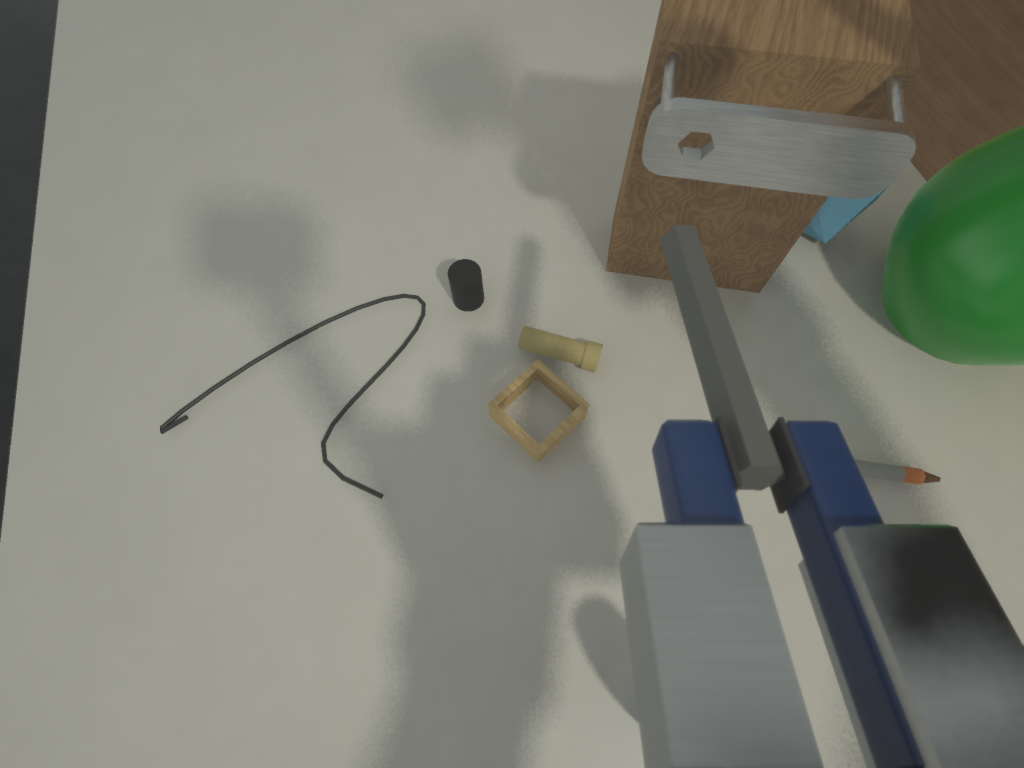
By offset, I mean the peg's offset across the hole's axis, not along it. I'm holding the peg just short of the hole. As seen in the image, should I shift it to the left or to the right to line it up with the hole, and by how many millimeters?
To the right, 3.4 mm
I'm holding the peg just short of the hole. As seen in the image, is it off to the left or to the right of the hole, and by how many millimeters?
To the left, 3.4 mm
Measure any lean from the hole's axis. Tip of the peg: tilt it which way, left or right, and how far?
13° to the right
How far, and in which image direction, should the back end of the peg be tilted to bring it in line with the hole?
13° to the left
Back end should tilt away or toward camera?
away
